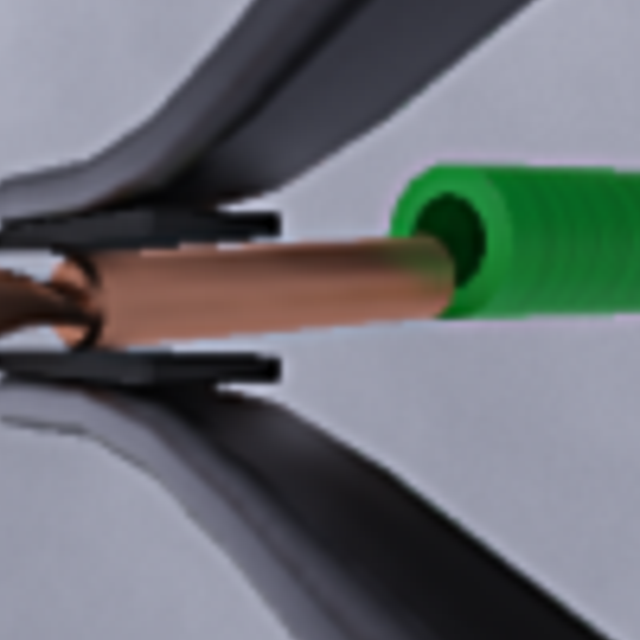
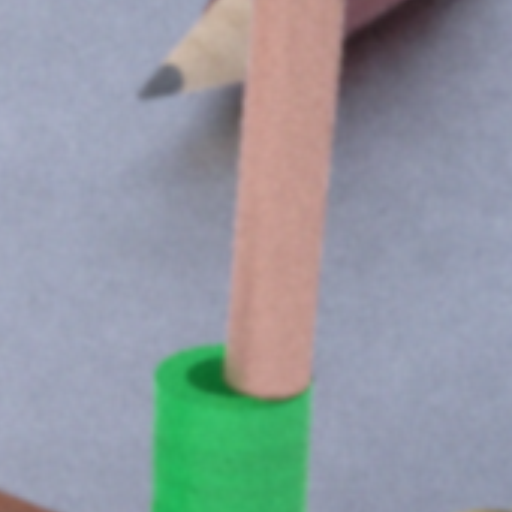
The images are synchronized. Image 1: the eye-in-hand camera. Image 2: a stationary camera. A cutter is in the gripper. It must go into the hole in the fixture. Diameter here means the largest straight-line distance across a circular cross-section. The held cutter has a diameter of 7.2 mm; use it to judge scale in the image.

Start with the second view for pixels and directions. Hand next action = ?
Tilt the cutter's tail end 2° left, pivoting on its leading end. Move the cutter 0.0028 m left and 0.0020 m to the far side. Then push it straight in.
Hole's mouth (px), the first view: [447, 241]
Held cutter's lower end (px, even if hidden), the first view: [428, 276]
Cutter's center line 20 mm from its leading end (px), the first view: [251, 289]
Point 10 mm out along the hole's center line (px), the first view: [363, 241]
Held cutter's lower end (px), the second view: [266, 384]
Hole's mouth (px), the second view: [233, 376]
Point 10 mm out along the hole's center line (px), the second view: [237, 266]
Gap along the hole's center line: 0.0003 m
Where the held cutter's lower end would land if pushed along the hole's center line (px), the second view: [266, 387]
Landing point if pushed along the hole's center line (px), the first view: [430, 276]
